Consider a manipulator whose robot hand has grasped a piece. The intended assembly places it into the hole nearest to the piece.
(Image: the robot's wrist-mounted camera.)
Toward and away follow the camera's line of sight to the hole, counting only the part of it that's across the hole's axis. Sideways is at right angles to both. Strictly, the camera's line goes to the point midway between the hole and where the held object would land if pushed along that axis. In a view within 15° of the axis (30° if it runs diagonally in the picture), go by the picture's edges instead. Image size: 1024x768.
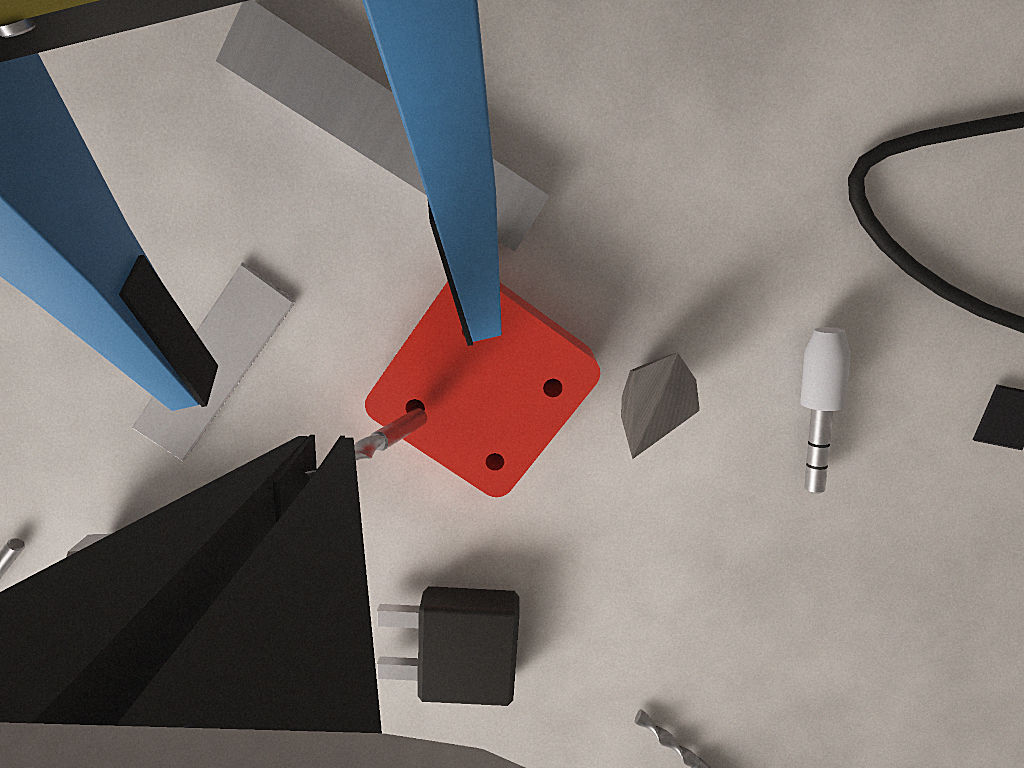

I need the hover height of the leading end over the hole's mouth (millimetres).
2.9

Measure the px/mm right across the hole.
3.4

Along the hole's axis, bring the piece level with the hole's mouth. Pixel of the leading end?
(420, 413)

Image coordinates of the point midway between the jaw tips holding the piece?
(328, 456)

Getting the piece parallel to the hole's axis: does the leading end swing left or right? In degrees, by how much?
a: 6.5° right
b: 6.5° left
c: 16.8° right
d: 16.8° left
d

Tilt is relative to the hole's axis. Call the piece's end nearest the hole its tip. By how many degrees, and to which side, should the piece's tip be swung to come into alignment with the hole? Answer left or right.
16.8 degrees, left

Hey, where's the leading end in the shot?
(419, 416)

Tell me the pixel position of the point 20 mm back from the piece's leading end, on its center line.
(388, 435)

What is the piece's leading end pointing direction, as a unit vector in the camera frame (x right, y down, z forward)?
[0.28, -0.20, 0.94]

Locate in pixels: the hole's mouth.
(415, 408)

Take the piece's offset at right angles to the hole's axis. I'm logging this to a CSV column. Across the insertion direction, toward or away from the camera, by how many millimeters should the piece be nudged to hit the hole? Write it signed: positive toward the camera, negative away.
0.9

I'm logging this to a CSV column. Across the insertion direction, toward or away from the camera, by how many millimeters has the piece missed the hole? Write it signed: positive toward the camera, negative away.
-0.9
